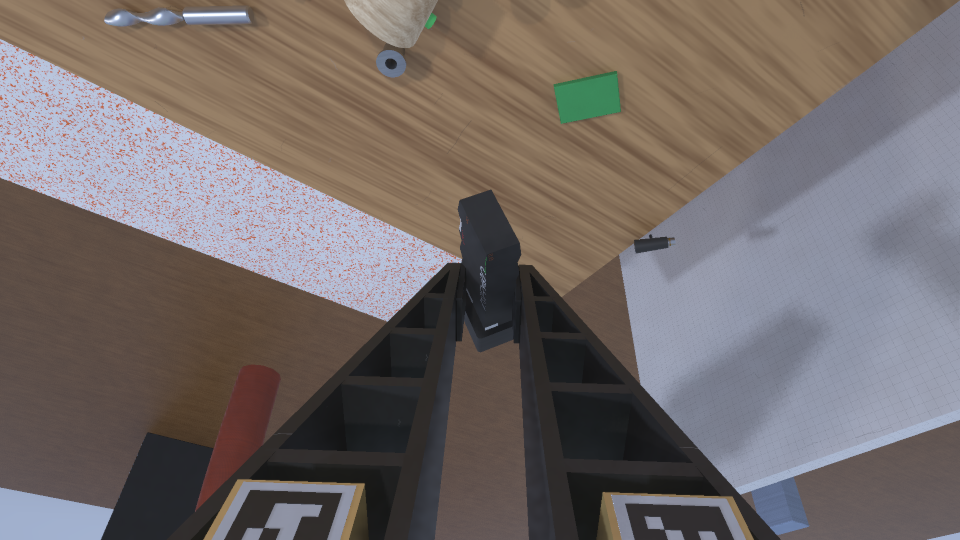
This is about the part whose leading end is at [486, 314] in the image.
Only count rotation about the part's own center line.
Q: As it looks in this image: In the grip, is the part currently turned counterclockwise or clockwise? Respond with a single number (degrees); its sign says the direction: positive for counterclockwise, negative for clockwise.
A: 25

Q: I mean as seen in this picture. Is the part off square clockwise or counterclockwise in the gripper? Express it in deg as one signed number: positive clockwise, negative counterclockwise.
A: -25

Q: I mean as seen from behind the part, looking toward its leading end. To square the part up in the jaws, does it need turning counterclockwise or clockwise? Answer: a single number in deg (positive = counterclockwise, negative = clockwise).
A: -25

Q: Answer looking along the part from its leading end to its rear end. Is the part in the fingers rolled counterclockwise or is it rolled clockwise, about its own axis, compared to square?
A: Clockwise
